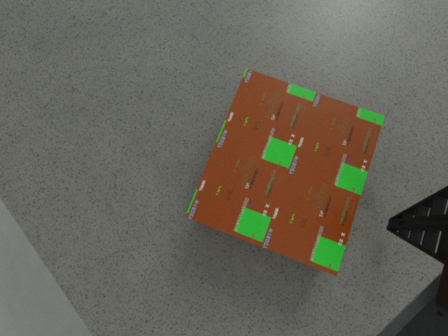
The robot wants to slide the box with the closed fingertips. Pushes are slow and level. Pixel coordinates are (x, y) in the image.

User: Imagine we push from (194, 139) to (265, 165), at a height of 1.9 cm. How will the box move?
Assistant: It slides along with almost no turn.
